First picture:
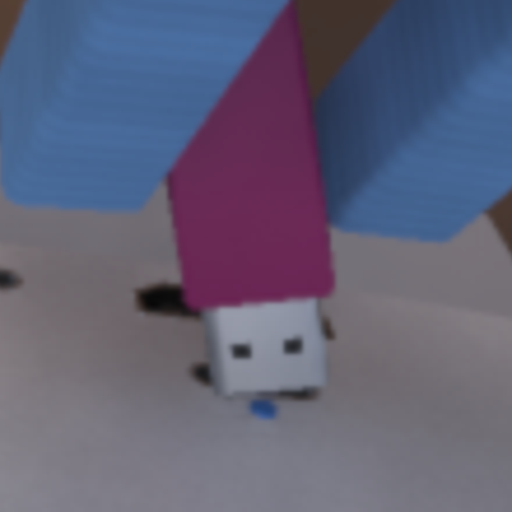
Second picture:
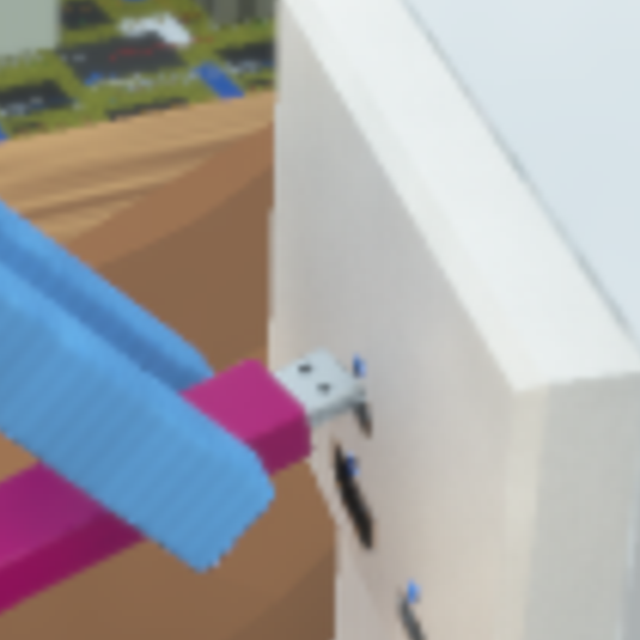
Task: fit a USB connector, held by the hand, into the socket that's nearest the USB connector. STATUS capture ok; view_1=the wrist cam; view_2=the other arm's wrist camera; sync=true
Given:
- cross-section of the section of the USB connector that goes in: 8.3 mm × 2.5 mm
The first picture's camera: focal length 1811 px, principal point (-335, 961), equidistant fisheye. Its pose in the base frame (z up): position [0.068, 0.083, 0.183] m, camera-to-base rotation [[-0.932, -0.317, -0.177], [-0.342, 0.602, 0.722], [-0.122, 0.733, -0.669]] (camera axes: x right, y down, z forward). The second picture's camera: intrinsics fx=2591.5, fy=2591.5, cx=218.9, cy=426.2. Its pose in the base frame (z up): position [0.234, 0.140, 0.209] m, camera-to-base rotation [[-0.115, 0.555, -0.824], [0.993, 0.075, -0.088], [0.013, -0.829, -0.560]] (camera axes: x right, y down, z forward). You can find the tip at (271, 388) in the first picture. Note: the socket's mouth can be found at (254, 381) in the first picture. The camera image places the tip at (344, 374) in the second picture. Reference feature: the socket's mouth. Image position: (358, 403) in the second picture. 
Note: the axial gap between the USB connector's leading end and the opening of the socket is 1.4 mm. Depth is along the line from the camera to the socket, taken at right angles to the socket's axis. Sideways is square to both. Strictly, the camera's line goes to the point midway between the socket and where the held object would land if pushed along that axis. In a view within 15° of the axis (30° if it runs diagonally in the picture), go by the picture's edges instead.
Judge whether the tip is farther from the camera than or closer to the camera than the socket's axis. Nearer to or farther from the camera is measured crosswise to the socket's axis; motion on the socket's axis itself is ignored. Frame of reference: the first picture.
Closer
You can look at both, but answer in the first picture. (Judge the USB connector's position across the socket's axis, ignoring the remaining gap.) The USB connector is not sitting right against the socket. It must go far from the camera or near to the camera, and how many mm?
Far from the camera, by 3 mm.
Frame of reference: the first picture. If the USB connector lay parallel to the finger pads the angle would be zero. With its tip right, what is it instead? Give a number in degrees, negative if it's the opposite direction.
+15
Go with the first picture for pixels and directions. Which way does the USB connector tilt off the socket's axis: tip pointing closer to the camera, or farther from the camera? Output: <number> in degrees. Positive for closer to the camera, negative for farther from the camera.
+7
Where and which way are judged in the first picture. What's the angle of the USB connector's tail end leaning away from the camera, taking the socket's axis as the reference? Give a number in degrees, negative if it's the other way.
+7
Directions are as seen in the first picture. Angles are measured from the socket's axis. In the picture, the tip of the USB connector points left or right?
right
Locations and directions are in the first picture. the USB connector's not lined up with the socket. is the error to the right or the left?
to the right
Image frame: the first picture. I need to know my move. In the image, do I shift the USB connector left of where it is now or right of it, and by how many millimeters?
Left of it, 1 mm
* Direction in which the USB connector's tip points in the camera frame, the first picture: [0.25, 0.80, 0.54]
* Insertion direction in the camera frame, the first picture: [-0.01, 0.67, 0.74]
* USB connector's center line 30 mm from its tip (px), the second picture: (77, 507)
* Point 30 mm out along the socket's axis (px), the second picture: (57, 438)
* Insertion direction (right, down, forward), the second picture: [0.97, -0.11, 0.19]
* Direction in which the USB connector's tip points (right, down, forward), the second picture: [0.85, -0.43, 0.30]
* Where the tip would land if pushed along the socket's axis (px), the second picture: (358, 372)
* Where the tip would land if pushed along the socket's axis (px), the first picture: (267, 404)
